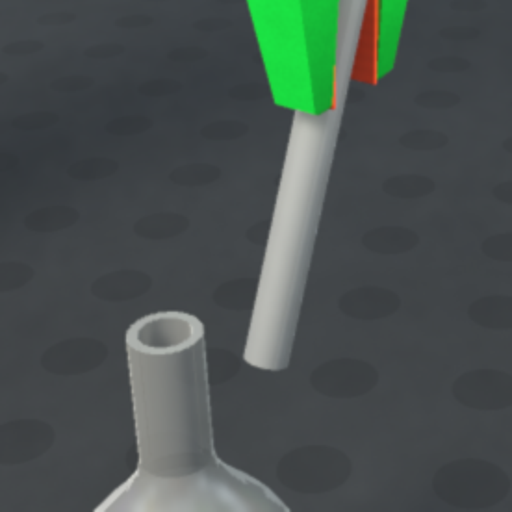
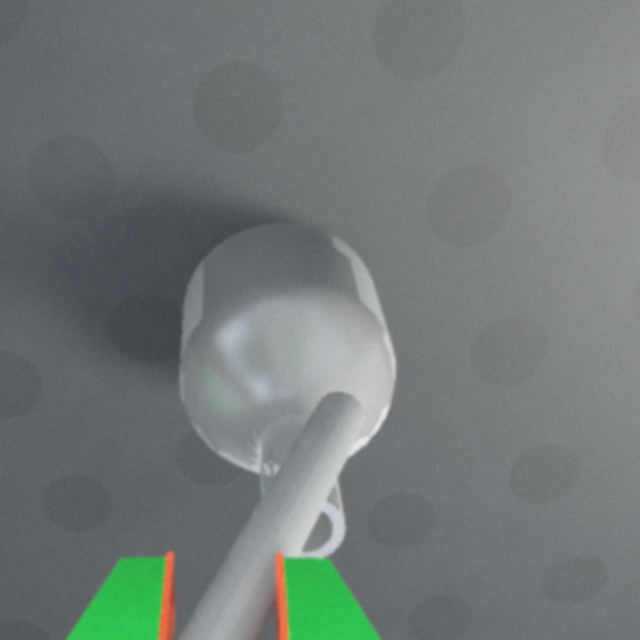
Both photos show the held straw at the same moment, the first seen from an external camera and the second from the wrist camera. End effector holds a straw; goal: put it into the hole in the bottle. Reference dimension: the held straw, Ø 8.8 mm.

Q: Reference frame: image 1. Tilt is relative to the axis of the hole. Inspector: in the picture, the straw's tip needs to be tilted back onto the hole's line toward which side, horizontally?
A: Right

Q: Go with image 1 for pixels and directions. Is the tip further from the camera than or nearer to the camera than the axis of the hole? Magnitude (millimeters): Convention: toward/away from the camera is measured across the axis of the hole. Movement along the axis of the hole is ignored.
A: nearer, 23.5 mm

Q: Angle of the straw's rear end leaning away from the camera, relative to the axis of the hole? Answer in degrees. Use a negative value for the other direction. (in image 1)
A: 12

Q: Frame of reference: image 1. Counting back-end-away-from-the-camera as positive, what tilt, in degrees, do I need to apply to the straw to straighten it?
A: -12 degrees

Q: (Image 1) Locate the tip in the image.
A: (265, 360)

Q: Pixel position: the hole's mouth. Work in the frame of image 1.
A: (164, 332)

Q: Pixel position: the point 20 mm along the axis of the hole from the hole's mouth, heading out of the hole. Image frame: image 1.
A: (156, 248)

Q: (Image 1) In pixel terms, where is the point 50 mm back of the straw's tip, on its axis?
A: (318, 113)

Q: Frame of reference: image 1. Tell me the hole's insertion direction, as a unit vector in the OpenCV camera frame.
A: [0.03, 0.93, 0.37]

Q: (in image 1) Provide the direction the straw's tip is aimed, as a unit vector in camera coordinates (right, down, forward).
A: [-0.21, 0.97, 0.13]

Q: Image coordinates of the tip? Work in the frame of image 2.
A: (340, 414)

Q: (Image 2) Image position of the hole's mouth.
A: (304, 530)

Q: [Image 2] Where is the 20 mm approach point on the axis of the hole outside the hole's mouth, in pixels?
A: (311, 597)

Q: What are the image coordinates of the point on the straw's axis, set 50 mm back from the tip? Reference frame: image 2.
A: (255, 570)

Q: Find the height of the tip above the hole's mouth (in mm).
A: 6.0 mm

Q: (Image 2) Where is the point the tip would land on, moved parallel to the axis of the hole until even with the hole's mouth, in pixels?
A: (337, 397)

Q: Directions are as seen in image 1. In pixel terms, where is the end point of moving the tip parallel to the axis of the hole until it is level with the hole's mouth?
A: (267, 386)

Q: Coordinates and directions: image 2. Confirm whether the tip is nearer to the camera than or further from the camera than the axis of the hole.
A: nearer

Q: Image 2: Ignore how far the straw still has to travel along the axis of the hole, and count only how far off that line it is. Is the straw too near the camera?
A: Yes
